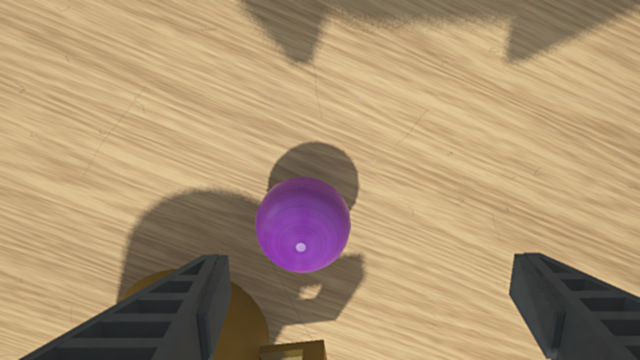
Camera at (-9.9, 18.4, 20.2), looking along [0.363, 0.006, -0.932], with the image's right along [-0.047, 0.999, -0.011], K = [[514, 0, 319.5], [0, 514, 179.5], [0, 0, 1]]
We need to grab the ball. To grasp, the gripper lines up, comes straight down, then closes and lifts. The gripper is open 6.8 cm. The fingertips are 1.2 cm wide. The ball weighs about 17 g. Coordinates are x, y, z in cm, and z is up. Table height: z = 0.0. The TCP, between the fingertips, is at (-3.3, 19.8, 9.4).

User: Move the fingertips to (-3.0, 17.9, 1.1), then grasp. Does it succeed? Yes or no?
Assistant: No
